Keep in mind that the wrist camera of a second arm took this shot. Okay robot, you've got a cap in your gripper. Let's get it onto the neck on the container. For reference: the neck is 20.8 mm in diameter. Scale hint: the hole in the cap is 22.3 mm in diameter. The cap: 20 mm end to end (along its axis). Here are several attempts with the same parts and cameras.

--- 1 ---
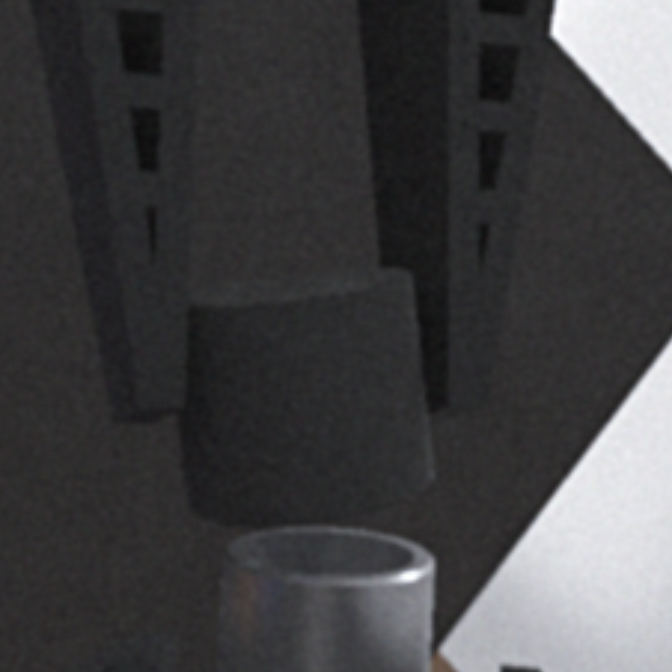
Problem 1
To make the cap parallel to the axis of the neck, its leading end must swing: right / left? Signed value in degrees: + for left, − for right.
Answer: 9

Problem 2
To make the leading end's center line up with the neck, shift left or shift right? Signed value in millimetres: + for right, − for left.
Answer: 2
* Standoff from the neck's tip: 6 mm

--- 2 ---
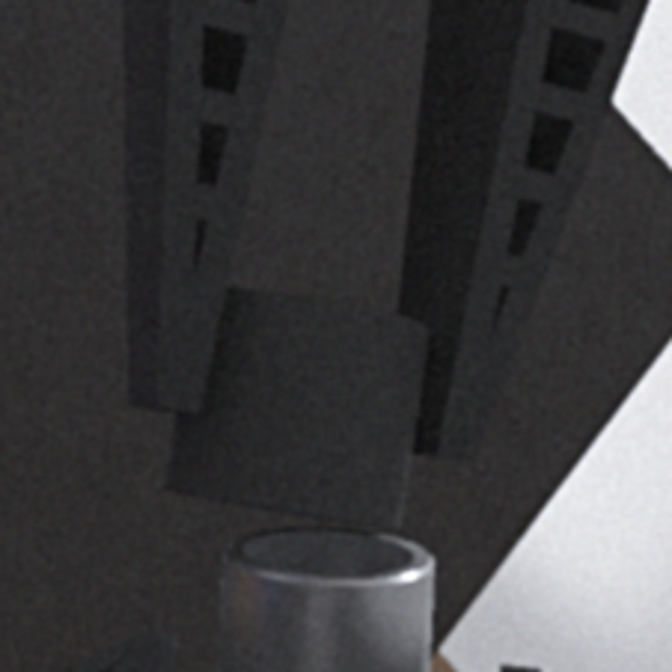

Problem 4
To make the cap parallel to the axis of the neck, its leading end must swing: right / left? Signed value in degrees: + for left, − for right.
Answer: -7

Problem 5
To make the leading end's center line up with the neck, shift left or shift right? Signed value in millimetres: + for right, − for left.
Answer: 5
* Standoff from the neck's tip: 3 mm

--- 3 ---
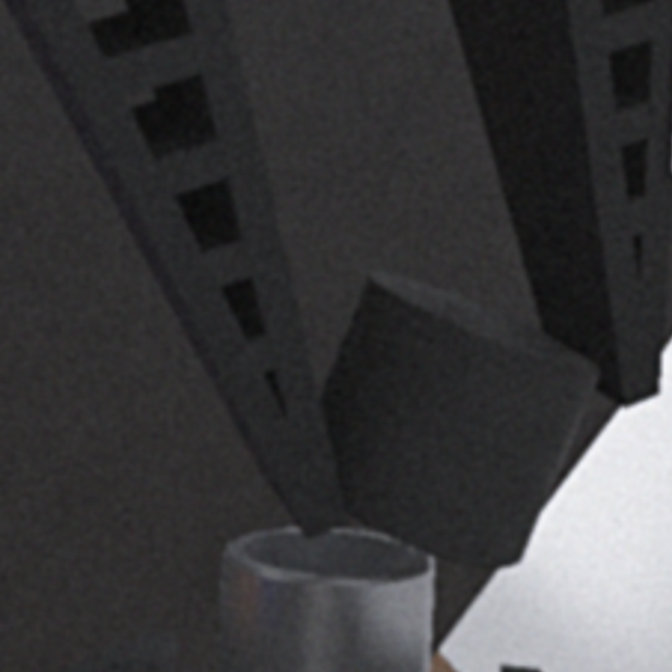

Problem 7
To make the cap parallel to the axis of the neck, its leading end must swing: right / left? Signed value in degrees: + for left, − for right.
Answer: -19

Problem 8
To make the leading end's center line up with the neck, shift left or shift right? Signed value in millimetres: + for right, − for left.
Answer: -8
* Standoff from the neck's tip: 4 mm

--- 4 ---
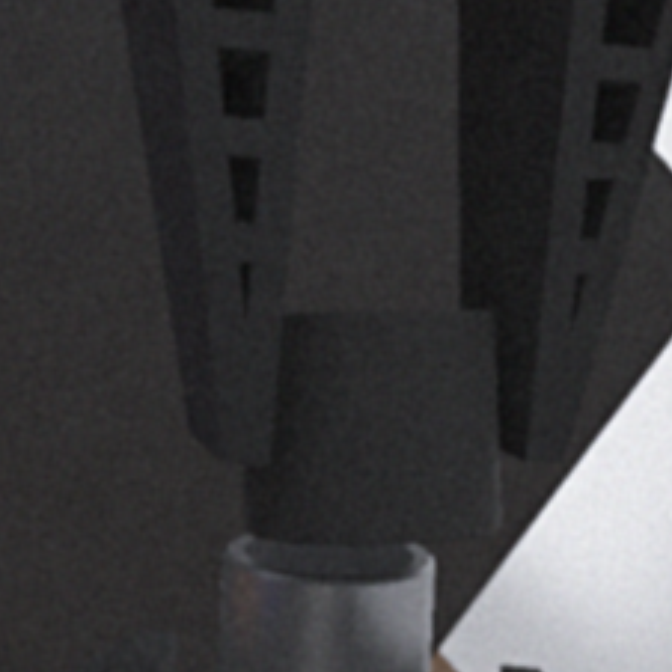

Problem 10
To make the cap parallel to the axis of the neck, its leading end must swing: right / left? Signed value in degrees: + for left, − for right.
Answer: 4

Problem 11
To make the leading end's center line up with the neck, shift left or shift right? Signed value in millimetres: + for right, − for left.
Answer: -4
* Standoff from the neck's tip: 3 mm

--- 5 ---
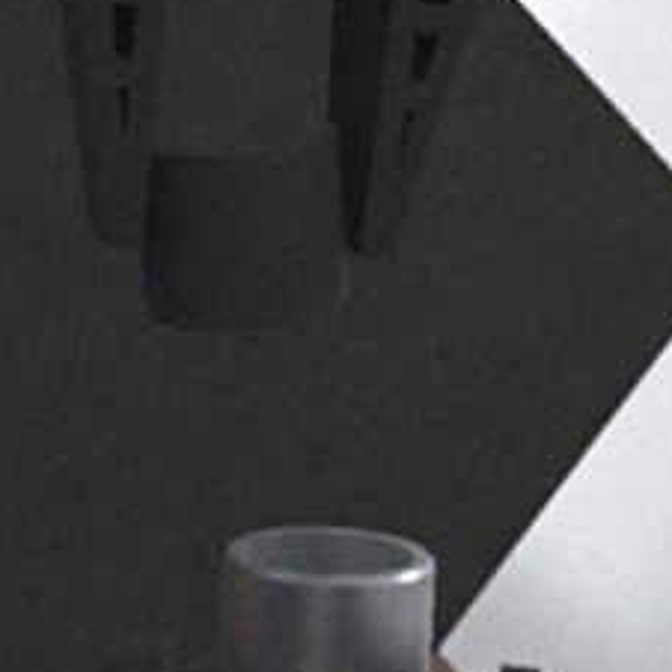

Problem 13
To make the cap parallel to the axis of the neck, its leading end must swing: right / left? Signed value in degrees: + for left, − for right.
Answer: 7

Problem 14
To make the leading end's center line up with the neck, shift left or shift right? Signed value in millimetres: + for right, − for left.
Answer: 10
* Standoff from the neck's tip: 22 mm

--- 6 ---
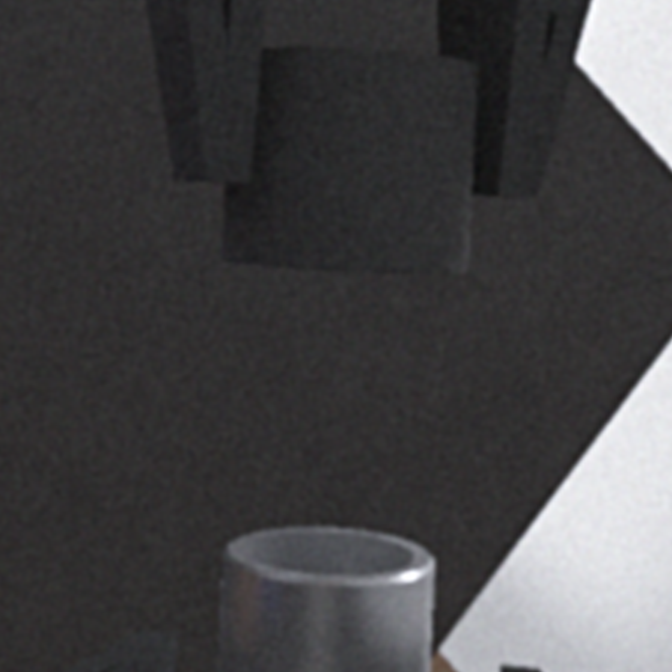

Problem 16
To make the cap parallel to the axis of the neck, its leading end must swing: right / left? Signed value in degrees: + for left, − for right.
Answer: 0

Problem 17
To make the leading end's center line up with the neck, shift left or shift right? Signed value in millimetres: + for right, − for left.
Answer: 0
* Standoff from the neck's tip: 28 mm
